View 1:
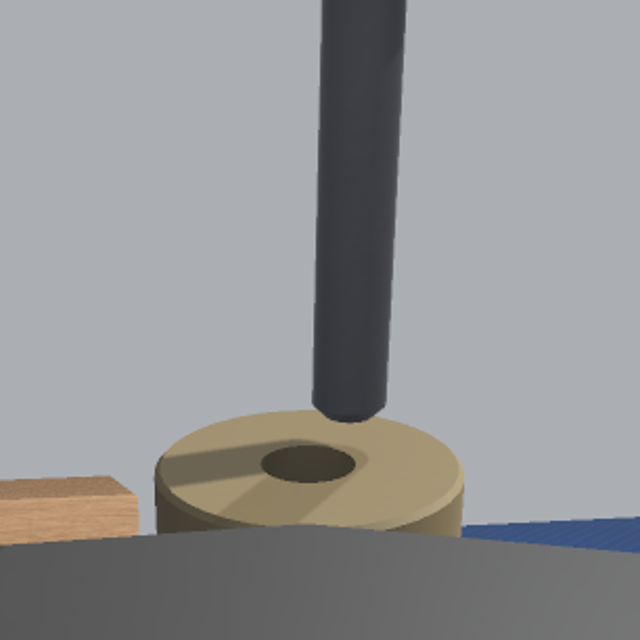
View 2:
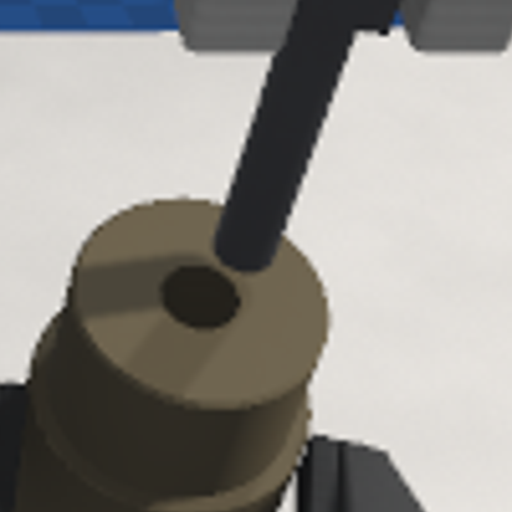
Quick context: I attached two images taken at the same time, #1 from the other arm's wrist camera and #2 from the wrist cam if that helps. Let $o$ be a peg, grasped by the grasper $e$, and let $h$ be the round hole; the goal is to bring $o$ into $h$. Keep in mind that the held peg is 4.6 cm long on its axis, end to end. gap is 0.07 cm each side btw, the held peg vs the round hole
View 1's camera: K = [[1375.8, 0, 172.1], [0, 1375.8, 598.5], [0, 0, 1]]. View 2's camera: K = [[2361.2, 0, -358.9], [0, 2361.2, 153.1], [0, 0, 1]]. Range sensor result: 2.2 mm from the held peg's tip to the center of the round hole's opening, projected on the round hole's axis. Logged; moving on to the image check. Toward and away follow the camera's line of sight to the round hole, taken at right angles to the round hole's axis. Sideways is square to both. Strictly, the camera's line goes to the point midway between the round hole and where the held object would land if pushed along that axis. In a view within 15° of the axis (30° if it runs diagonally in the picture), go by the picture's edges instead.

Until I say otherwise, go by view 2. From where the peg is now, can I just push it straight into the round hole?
Not yet. Move the peg 2 mm to the left and 4 mm nearer to the camera. Then push it straight in.
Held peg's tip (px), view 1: (348, 414)
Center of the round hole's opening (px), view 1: (307, 463)
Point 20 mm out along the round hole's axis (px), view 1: (312, 145)
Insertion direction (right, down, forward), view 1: [0.03, 0.88, 0.48]
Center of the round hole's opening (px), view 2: (199, 297)
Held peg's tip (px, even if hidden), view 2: (241, 254)
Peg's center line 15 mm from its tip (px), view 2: (284, 131)
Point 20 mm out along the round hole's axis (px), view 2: (251, 135)
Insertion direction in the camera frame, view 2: [0.00, 0.62, 0.78]
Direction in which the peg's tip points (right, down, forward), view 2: [-0.01, 0.63, 0.78]
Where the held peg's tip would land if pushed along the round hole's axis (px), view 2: (235, 271)
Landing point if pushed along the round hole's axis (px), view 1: (347, 445)
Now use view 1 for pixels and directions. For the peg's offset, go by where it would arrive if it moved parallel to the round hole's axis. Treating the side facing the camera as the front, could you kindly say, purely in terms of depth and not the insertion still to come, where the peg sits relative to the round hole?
Behind it
